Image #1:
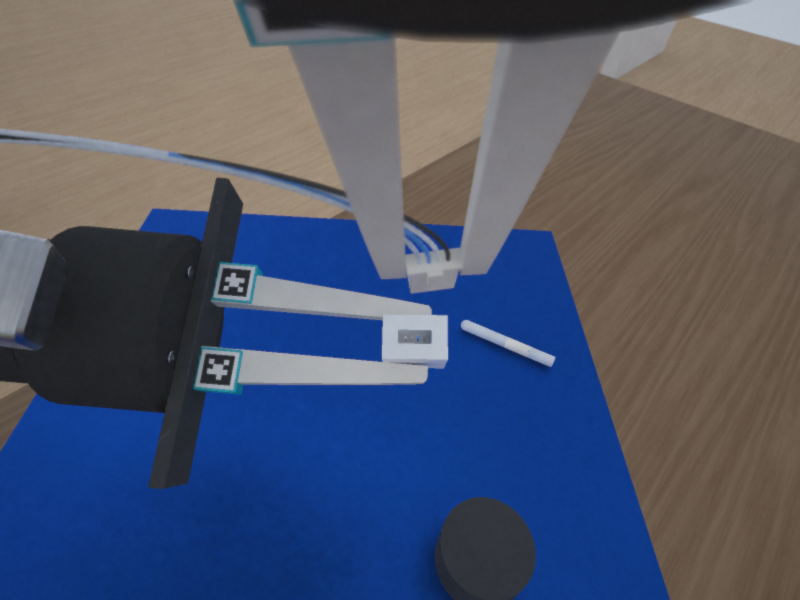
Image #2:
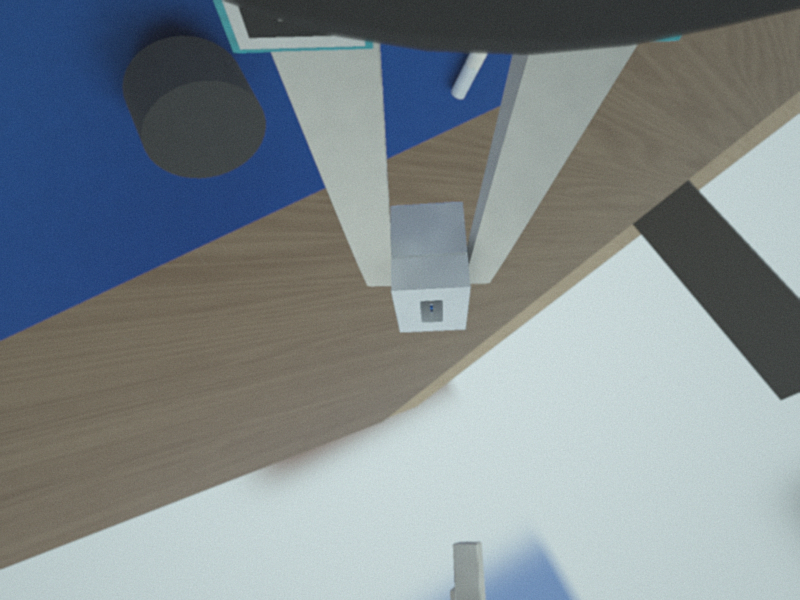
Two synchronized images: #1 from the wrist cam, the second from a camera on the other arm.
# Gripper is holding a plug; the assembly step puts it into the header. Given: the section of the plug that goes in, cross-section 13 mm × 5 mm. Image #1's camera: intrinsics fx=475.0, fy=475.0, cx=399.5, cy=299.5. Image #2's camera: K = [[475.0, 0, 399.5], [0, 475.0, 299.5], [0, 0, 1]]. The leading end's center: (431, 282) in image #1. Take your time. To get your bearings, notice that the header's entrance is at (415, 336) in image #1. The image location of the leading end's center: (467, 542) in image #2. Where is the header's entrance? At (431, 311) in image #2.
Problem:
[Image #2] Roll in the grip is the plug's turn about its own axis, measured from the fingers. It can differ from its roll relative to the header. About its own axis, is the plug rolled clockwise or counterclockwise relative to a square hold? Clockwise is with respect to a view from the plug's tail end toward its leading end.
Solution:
Counterclockwise

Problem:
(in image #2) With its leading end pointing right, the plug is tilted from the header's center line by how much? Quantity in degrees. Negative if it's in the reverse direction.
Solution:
+1

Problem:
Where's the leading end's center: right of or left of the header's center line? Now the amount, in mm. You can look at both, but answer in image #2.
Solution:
Right, 5.0 mm

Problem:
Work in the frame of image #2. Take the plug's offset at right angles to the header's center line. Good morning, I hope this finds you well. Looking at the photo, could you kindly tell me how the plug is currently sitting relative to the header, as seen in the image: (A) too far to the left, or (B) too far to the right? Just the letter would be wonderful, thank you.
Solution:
B

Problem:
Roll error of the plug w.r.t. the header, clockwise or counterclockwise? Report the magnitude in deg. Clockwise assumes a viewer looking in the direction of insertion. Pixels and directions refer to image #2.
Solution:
Counterclockwise, 8°

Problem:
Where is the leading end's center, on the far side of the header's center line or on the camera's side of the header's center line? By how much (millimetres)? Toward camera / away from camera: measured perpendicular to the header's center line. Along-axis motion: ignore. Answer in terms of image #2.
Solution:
Far side, 4.4 mm
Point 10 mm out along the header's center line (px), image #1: (415, 331)
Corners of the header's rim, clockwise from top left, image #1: (397, 329), (432, 330), (432, 343), (397, 343)
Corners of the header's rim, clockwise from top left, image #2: (419, 301), (443, 299), (443, 321), (421, 322)
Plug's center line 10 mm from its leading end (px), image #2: (470, 597)
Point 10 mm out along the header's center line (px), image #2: (433, 349)
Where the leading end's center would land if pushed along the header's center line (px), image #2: (451, 317)
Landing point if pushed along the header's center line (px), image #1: (425, 324)
